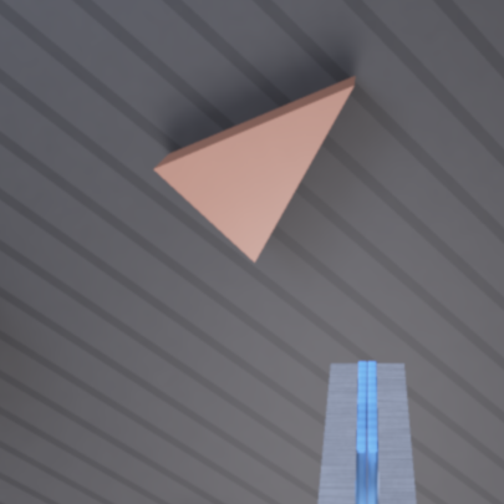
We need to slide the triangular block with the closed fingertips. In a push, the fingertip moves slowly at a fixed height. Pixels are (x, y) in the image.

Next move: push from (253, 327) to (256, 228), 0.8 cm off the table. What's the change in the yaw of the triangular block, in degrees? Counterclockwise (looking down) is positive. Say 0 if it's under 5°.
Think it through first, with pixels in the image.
In the image, it goes mostly up.
The center of mass is at (256, 168).
The push's line passes through the center of mass.
Pushing up, through the center of mass, slides it with almost no turn.
Answer: 0
